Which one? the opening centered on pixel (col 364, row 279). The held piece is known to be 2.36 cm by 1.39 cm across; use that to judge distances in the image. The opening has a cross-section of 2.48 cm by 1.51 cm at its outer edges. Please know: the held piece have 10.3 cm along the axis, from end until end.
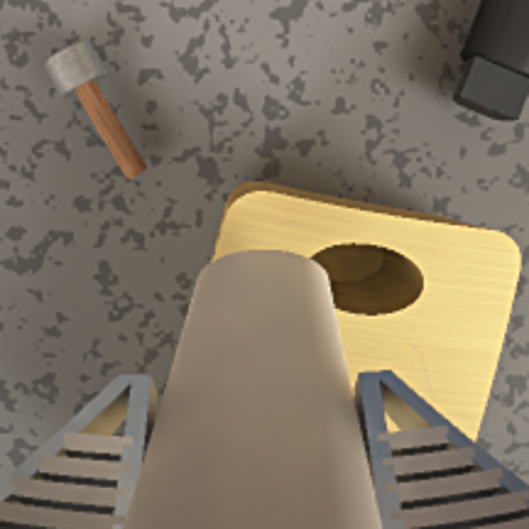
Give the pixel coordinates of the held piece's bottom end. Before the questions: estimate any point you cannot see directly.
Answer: x=262, y=281
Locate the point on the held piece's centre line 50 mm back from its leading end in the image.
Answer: x=257, y=414
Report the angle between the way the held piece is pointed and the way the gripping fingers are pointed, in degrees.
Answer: 39°
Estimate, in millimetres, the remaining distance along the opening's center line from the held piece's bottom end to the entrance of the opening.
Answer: Unclear when looking along the axis: roughly 9 to 26 mm. A look from the side would help.
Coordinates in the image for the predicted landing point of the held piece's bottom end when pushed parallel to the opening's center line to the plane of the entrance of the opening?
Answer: x=260, y=271
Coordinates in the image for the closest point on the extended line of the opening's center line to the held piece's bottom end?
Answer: x=375, y=290
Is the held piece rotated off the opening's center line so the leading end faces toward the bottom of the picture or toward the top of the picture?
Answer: up
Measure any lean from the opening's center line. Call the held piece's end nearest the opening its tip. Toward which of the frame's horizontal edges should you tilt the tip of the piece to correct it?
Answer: Toward the bottom edge
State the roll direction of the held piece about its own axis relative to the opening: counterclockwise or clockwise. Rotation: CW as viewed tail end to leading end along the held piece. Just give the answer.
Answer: counterclockwise
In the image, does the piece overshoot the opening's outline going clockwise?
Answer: No.
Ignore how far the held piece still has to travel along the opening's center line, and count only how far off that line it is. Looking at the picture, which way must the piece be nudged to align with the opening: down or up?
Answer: Down
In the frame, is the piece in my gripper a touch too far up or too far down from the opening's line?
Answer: up
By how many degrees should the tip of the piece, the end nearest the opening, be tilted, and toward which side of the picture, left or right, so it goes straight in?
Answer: 3° to the left
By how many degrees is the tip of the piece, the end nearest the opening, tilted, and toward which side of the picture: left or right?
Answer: 3° to the right
